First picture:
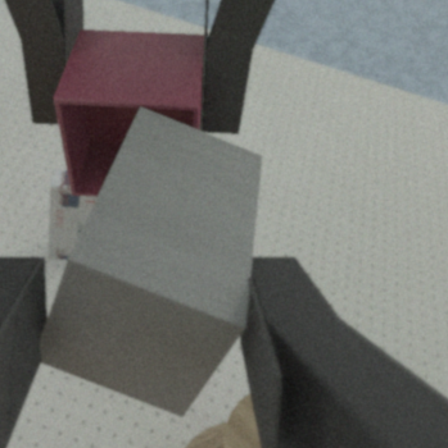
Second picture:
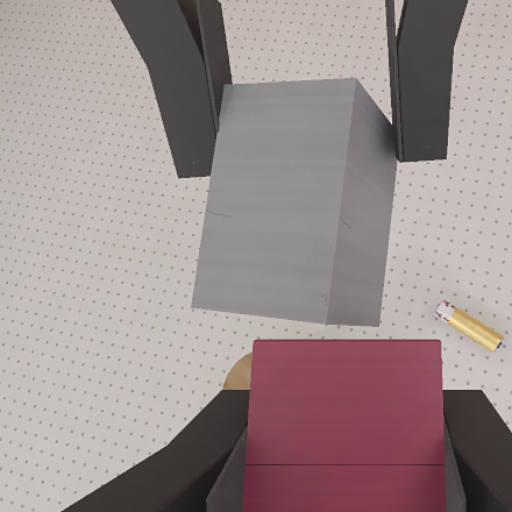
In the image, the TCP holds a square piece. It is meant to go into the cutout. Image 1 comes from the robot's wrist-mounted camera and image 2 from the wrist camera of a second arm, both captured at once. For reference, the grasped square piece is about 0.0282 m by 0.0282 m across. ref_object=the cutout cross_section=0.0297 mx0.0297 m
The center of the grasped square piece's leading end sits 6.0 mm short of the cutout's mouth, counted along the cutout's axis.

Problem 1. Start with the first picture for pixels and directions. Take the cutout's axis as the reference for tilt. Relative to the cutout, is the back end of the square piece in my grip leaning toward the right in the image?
No
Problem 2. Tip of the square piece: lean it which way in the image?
Left
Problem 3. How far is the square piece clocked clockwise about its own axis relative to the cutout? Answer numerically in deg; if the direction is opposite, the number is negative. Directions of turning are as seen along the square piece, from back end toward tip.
18.1
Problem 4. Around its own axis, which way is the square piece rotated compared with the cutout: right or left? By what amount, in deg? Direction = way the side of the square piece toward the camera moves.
Right, 18.1°
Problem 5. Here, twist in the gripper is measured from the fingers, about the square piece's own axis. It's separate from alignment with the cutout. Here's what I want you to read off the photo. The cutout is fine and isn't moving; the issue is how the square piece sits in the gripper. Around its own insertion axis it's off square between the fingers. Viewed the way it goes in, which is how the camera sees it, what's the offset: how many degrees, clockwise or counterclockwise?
19.2 degrees clockwise
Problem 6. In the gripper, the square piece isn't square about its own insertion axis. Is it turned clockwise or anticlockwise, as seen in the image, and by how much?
clockwise, 19.2°
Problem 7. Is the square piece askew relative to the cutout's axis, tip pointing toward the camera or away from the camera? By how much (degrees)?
Away, 7.7°
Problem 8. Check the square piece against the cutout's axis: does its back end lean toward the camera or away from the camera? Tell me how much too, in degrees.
Toward, 7.7°
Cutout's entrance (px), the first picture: (129, 155)
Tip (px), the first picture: (180, 177)
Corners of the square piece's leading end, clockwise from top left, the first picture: (140, 106), (262, 155), (215, 240), (106, 197)
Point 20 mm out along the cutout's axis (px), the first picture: (116, 222)
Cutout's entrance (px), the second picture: (352, 347)
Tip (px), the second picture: (292, 318)
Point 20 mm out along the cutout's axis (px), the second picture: (353, 252)
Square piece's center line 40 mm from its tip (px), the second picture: (316, 131)
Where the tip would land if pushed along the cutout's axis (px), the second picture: (291, 347)
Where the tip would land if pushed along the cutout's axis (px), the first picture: (181, 159)
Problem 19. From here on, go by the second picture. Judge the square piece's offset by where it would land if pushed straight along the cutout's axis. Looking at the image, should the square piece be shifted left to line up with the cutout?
No
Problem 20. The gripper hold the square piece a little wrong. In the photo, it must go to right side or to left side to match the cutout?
Right side
